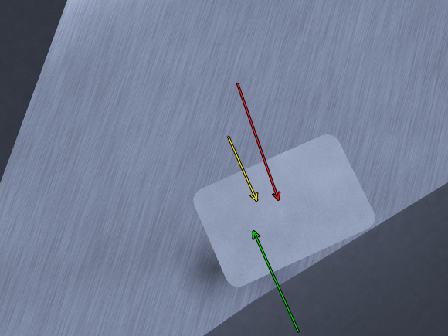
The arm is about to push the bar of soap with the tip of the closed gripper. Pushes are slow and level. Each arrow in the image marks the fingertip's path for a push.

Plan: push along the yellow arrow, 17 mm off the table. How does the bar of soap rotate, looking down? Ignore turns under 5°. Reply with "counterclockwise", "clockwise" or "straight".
counterclockwise
